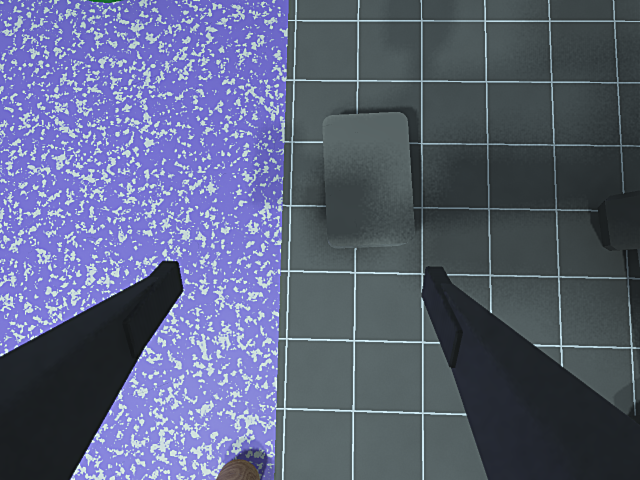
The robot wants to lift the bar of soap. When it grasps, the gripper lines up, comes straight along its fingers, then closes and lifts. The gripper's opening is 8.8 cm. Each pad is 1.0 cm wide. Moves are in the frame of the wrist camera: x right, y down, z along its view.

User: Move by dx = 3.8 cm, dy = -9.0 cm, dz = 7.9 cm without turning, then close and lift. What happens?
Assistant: The fingers miss it, and close on air.
